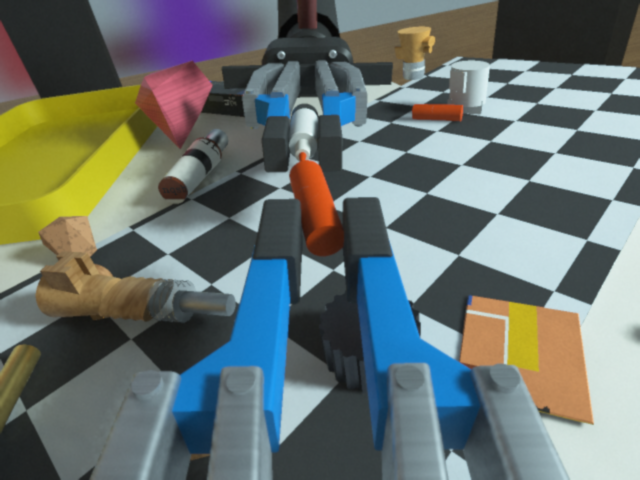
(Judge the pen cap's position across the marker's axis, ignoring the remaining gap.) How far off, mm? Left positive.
-1 mm

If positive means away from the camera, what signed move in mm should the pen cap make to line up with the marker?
+10 mm

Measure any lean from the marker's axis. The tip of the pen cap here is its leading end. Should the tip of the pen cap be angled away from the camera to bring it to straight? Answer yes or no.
yes

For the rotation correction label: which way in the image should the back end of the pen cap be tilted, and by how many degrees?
Left, 11.0°
